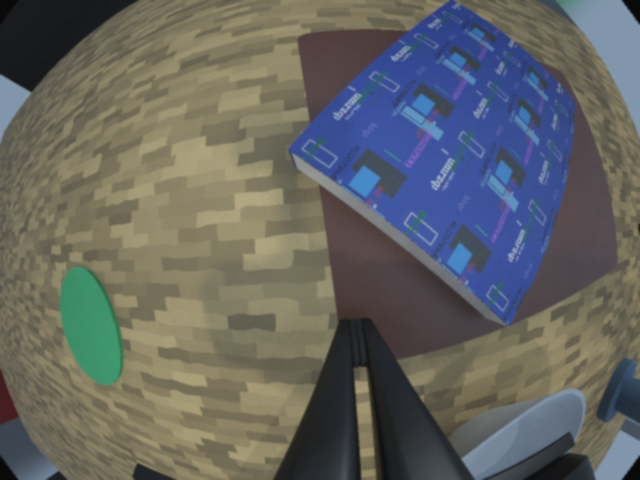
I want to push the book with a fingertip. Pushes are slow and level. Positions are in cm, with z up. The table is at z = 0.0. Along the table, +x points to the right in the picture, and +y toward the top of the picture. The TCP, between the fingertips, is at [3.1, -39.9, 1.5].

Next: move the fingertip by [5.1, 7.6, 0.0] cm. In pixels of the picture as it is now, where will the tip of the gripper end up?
[451, 159]

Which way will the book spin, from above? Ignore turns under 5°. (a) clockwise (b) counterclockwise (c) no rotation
c

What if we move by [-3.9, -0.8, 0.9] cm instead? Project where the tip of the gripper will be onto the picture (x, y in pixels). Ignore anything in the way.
[262, 343]
